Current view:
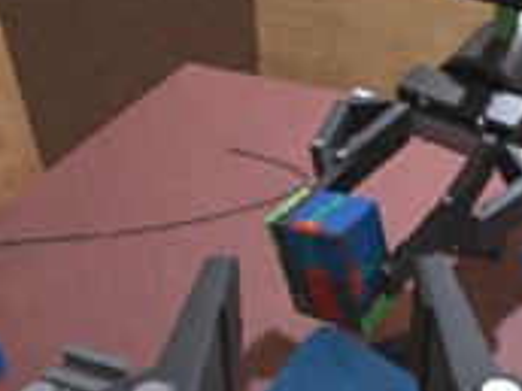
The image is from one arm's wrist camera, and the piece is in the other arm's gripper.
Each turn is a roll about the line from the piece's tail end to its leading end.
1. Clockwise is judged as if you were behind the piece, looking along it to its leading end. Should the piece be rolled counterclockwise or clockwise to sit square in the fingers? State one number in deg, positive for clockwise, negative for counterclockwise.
-16
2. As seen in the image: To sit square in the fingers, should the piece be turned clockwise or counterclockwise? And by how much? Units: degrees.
Clockwise, 16 degrees
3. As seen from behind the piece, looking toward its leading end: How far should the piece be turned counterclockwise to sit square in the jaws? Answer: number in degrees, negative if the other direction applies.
16
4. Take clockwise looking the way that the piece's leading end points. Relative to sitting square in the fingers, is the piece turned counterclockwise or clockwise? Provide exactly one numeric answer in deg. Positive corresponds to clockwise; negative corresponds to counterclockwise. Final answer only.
16
